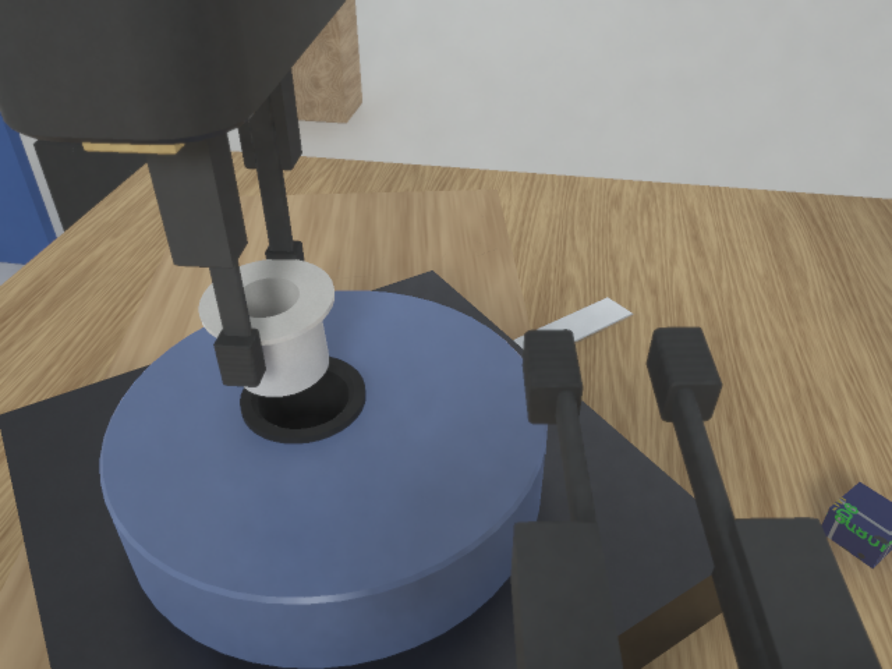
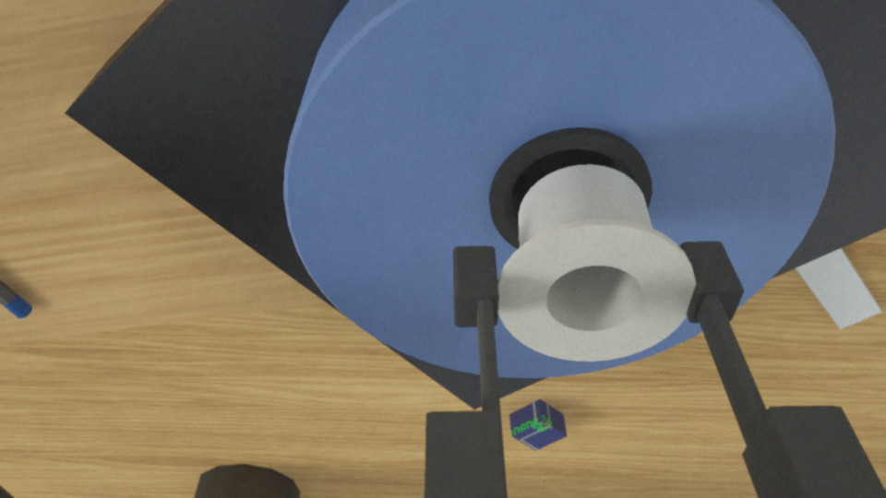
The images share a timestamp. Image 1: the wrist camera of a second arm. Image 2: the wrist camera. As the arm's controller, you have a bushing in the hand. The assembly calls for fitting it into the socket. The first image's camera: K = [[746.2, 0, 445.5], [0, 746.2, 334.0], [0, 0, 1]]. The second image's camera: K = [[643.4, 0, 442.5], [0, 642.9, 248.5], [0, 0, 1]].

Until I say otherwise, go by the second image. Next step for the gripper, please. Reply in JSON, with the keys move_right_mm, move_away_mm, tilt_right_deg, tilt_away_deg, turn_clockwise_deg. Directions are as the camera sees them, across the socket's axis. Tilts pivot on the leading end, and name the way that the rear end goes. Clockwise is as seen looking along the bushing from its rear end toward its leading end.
{"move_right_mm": -2.1, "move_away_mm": 5.6, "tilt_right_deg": 3, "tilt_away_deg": 2, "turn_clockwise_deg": 0}
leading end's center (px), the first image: (283, 363)
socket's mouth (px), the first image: (303, 393)
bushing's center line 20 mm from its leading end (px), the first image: (273, 322)
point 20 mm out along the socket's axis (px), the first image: (296, 352)
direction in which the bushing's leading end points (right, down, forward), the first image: [0.04, 0.76, 0.65]
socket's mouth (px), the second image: (570, 202)
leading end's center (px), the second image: (581, 216)
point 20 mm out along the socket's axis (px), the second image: (580, 248)
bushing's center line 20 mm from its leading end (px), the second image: (588, 266)
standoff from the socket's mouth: 1.38 cm
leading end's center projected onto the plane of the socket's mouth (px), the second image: (573, 186)
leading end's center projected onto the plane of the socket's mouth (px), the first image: (288, 391)
